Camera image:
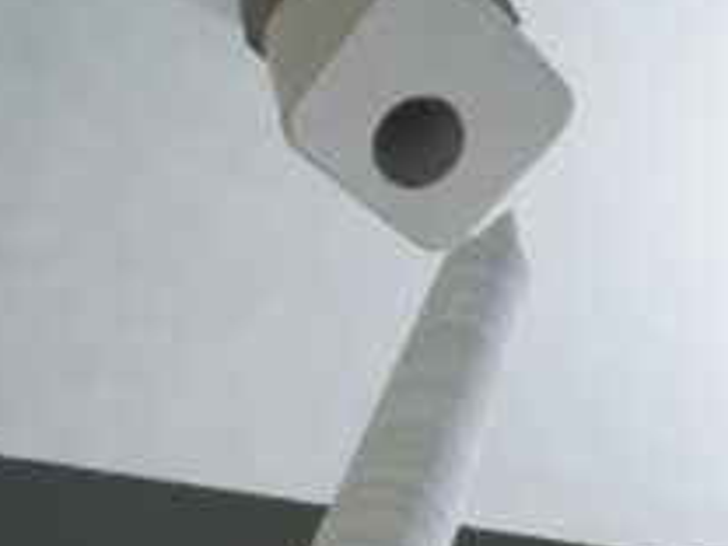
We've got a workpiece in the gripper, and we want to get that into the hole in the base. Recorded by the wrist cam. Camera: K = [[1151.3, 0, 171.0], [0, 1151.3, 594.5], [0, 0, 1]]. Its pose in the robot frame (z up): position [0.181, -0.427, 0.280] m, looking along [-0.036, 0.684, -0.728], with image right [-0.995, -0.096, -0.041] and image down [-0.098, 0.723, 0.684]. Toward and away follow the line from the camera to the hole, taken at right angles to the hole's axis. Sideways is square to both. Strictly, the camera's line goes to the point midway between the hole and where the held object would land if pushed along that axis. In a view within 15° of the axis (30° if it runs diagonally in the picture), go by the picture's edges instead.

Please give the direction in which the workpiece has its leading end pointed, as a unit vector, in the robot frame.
[-0.32, 0.02, -0.95]
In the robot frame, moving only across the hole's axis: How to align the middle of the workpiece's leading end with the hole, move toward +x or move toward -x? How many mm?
8.1 mm +x
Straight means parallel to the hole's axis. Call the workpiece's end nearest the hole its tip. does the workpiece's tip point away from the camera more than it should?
yes
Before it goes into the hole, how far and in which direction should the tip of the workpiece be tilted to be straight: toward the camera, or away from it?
12° toward the camera
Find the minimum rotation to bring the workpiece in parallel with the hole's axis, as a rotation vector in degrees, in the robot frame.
[2, -20, -1]
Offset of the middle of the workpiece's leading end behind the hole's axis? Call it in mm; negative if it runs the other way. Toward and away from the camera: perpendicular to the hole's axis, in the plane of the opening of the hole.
+4.8
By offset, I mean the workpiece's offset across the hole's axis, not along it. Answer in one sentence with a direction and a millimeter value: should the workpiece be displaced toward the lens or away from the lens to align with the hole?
It should be displaced 4.8 mm toward the lens.
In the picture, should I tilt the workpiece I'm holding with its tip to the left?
Yes
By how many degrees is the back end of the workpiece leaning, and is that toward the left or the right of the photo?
17°, toward the left.
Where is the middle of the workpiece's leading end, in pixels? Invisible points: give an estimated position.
(510,212)
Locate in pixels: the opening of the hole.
(418,143)
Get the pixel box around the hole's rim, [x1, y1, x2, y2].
[372, 95, 464, 188]
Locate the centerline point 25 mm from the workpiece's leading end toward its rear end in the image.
(481,286)
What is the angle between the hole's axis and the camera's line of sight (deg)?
22
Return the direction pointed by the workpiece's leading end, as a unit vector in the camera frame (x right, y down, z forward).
[0.35, -0.60, 0.72]
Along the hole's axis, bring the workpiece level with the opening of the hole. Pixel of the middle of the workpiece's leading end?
(470,145)
